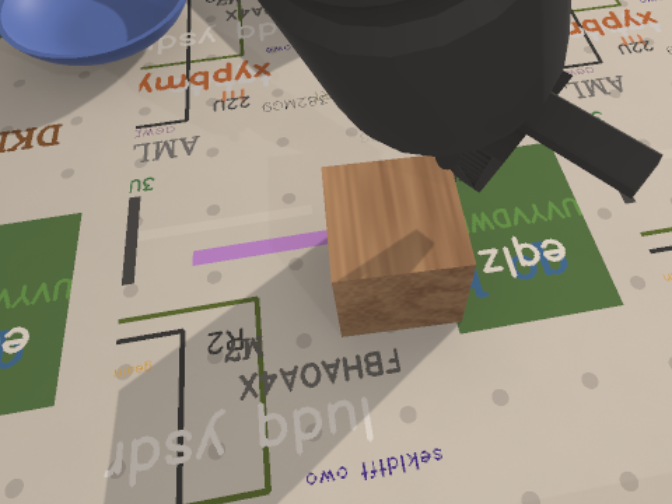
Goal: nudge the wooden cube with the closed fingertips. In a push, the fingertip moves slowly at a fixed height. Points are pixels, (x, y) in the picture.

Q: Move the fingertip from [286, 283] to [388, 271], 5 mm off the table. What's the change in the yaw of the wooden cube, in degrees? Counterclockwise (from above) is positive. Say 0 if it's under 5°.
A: 0

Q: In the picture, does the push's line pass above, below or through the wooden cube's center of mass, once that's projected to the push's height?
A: Through it

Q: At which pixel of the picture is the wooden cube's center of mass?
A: [393, 247]

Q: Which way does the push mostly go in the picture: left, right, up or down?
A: right
